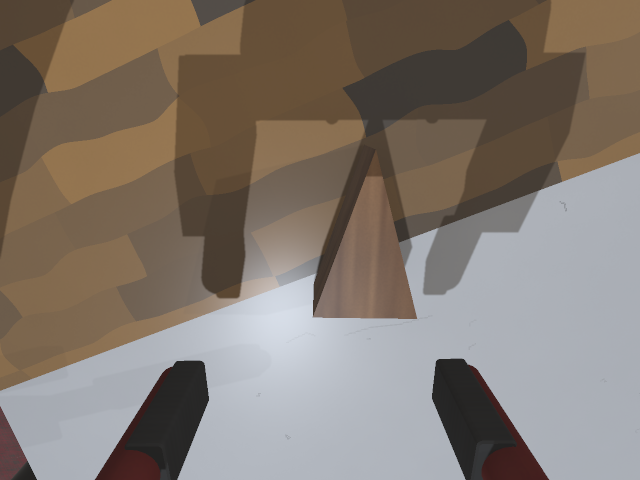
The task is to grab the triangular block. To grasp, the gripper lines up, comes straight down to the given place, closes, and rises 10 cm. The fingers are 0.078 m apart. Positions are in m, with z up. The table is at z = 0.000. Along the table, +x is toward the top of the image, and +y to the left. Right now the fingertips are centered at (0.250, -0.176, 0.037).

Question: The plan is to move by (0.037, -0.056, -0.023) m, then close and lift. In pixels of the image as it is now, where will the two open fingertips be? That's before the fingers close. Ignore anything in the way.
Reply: (364, 256) and (572, 255)

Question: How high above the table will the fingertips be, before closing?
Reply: 0.015 m

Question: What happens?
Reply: A finger hits the triangular block on the way in.
